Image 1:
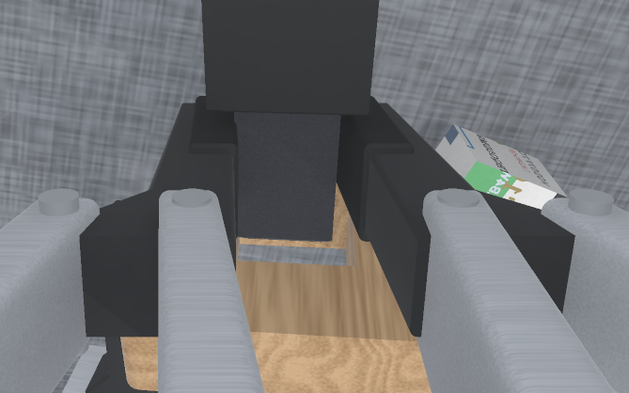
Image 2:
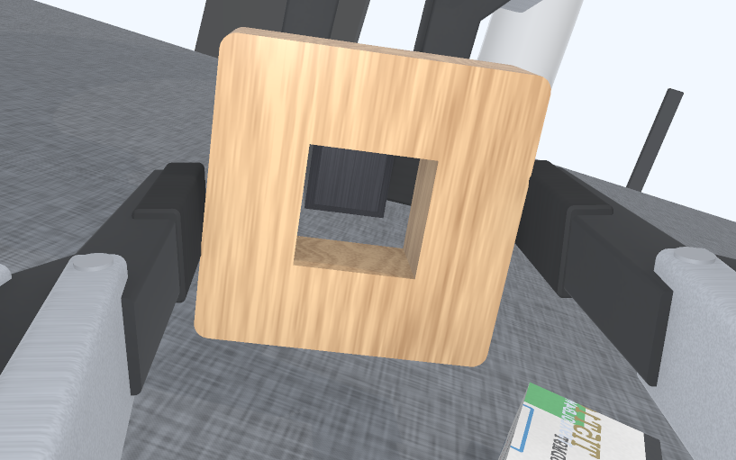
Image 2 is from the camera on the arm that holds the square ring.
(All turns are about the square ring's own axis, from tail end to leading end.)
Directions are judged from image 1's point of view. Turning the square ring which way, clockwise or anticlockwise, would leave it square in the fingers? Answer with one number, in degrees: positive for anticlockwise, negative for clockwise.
-7.9
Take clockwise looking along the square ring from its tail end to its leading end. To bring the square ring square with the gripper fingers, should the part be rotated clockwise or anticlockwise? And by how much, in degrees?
Anticlockwise, 7.9°
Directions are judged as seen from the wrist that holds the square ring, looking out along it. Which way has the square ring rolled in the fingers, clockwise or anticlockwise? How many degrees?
Clockwise, 7.9°
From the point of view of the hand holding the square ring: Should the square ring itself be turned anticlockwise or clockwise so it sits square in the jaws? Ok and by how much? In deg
Anticlockwise, 7.9°
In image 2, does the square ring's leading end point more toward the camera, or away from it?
Away
